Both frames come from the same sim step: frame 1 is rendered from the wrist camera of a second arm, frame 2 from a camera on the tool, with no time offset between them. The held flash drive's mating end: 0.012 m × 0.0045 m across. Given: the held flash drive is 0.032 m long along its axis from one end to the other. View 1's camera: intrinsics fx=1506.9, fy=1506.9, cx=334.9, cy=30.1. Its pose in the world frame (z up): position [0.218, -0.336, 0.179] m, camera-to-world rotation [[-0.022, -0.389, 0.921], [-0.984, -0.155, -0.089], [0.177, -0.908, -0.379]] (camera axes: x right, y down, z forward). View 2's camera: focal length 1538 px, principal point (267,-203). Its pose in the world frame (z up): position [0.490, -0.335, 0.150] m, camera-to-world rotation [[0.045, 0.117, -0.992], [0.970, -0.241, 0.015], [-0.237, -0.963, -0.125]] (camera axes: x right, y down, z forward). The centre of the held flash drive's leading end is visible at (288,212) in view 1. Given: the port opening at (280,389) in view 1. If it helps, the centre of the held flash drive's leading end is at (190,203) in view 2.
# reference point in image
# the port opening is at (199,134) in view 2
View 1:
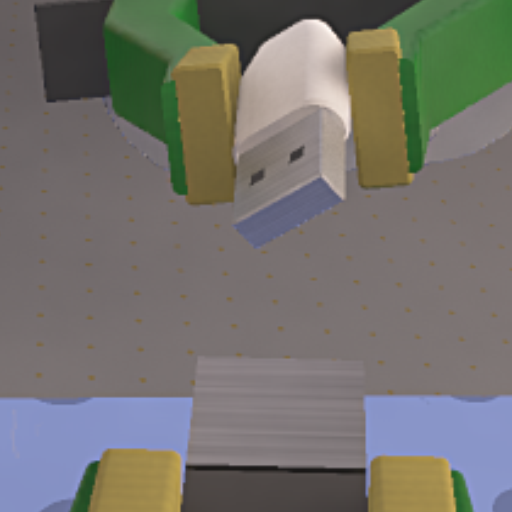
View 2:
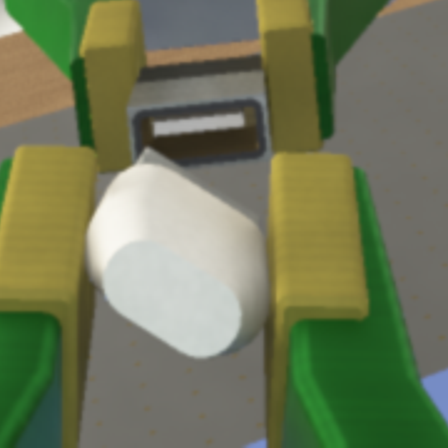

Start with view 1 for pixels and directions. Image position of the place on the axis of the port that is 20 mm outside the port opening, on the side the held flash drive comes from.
(285,253)
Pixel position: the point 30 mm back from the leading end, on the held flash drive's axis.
(295,54)
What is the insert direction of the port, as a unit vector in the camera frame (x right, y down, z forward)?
[0.00, 0.49, -0.87]
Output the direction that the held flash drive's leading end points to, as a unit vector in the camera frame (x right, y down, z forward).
[0.00, 0.55, -0.84]
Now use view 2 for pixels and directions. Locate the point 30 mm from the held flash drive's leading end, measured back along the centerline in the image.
(173,291)
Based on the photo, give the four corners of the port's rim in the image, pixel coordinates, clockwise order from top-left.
(139,118), (254,106), (259,150), (144,162)
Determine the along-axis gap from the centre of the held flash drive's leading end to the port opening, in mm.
27 mm
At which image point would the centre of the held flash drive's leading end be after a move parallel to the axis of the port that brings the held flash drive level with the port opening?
(198,134)
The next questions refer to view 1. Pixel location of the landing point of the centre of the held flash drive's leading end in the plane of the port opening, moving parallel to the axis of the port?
(280,389)
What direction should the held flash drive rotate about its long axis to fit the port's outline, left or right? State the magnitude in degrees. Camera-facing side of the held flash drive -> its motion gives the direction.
Right, 37.6°
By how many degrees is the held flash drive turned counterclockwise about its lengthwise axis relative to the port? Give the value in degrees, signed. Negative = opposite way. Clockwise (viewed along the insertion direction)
-37.6
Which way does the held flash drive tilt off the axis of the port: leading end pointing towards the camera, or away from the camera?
Away
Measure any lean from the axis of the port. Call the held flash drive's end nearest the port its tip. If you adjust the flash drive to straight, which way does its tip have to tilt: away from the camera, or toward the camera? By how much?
Toward the camera, 4.0 degrees
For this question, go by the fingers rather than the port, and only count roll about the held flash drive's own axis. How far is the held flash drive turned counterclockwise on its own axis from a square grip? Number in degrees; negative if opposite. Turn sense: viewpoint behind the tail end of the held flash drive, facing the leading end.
-29.8
